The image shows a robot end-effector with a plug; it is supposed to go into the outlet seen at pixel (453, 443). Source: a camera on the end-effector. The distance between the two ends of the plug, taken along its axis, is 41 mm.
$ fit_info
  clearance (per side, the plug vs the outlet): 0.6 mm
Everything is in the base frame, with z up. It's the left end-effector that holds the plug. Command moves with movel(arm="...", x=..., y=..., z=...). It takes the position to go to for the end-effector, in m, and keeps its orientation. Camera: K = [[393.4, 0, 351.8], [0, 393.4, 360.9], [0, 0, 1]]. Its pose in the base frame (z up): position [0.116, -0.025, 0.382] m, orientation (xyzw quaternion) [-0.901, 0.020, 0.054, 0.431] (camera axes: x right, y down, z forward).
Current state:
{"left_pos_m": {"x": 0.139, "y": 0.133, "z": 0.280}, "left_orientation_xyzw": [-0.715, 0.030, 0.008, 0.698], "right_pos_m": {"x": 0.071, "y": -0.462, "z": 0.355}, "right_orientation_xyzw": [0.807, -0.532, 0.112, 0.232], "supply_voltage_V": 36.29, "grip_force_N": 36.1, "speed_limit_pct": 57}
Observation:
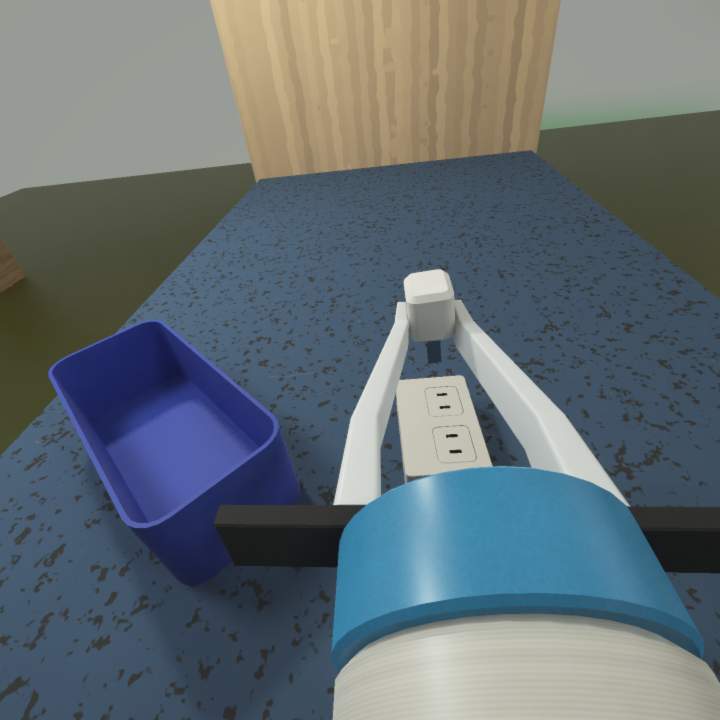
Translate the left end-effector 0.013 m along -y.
movel(arm="left", x=0.139, y=0.120, z=0.280)

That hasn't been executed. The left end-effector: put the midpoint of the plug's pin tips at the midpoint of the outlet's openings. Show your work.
Now at {"x": 0.139, "y": 0.133, "z": 0.280}
Move by {"x": 0.015, "y": 0.009, "z": -0.081}
x: 0.139 + 0.015 = 0.154
y: 0.133 + 0.009 = 0.142
z: 0.280 - 0.081 = 0.199
=> movel(arm="left", x=0.154, y=0.142, z=0.199)
